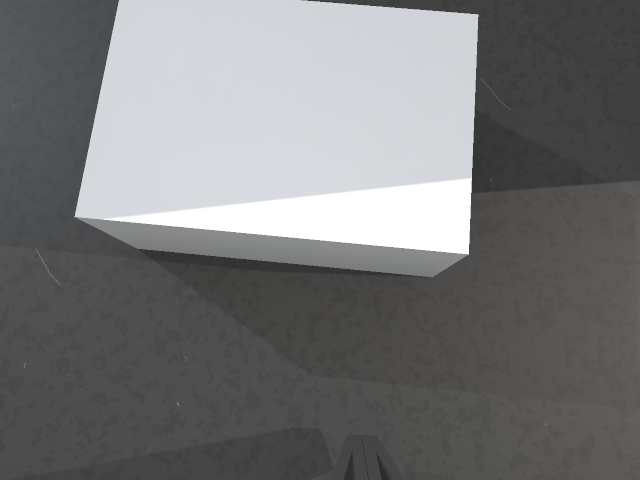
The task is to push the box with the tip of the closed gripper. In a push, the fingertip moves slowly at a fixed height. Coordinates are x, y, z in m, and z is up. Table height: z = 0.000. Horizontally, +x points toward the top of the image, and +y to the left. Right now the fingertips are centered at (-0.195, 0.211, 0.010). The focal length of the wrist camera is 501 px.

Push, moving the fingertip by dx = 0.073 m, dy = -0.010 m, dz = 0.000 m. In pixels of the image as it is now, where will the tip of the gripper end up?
(391, 190)

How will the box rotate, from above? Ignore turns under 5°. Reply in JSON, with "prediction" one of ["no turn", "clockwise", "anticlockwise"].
{"prediction": "anticlockwise"}
